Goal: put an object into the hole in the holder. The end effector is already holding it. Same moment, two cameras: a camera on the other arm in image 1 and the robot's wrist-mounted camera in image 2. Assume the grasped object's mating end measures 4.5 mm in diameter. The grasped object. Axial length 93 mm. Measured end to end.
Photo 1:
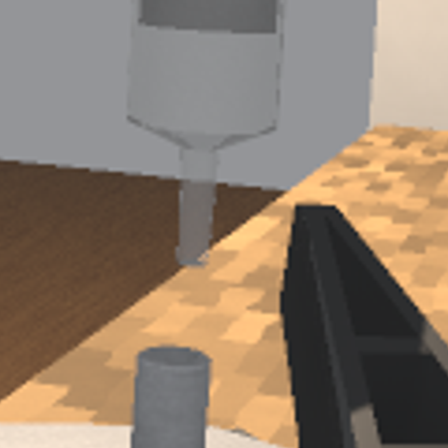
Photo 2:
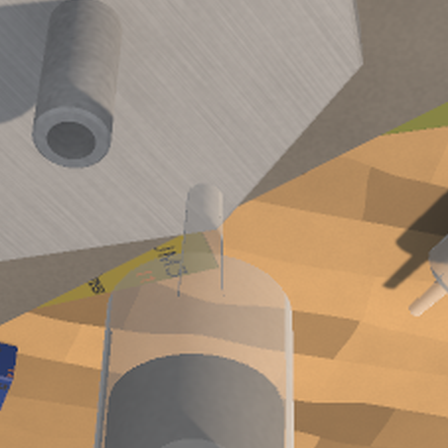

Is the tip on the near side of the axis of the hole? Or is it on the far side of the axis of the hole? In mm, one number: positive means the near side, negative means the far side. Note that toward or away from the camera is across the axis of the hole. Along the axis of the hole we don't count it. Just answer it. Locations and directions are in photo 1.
-14.6
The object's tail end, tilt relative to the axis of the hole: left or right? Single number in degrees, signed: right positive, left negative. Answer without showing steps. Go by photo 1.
0
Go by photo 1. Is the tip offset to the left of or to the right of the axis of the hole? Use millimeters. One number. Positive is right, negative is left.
1.3
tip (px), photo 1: (192,263)
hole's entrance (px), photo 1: (174,355)
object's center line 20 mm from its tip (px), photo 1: (203,99)
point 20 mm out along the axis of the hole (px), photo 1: (186,180)
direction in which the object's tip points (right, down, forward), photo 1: [-0.04, 0.98, 0.20]
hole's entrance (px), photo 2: (71,140)
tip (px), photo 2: (204,196)
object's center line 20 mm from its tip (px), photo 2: (198,340)
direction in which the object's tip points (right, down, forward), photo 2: [0.01, -0.82, 0.58]
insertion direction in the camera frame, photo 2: [0.01, -0.82, 0.58]
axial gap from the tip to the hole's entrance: 7.4 mm
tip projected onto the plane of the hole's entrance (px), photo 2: (206,148)
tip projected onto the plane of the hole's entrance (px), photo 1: (188,322)
